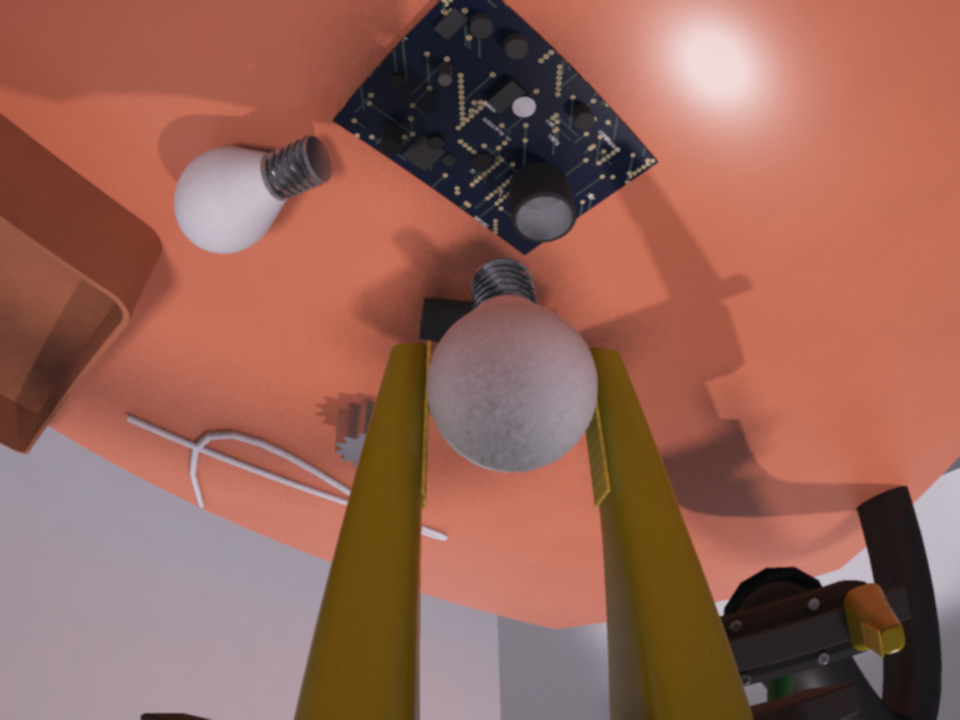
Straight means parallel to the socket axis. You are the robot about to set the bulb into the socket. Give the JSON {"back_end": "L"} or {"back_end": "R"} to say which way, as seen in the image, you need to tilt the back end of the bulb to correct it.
{"back_end": "L"}
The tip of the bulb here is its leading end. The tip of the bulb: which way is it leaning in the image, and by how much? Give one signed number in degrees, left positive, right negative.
2°
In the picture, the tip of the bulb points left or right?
left
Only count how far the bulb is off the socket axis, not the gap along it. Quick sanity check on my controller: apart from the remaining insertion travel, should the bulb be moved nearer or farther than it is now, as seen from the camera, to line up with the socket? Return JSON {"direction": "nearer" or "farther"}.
{"direction": "farther"}
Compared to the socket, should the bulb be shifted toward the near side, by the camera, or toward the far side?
Toward the far side, 8 mm.
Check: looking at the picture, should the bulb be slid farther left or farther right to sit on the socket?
Farther right
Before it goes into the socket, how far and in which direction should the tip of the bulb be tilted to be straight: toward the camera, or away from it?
10° toward the camera
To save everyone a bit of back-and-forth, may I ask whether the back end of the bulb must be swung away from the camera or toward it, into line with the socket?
Away
